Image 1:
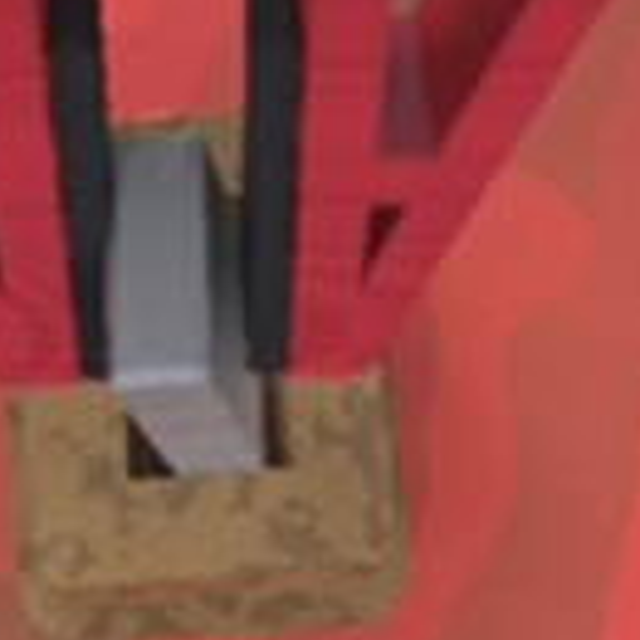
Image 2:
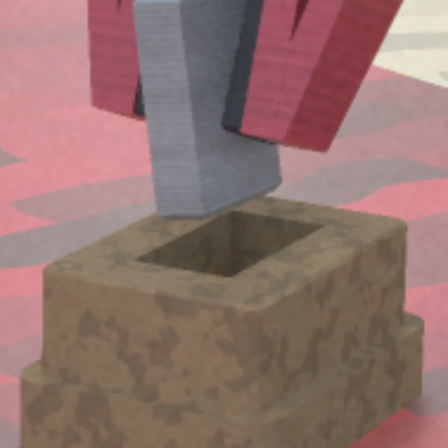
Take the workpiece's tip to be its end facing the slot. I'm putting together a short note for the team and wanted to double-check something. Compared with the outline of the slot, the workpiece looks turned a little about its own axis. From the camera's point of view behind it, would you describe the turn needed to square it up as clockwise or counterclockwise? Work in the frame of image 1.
Counterclockwise

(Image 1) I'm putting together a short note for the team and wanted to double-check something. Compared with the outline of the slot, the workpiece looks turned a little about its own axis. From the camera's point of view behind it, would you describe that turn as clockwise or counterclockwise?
Clockwise

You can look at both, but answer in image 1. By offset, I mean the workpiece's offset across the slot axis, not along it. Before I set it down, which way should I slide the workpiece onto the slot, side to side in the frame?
Left

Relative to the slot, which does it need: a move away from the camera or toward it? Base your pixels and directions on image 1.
away

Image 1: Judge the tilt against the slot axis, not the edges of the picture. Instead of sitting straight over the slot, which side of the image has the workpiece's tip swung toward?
Right

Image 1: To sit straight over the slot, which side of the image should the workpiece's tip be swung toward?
Left

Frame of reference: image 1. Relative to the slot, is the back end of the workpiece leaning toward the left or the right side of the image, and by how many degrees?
Toward the left side, 9.8 degrees
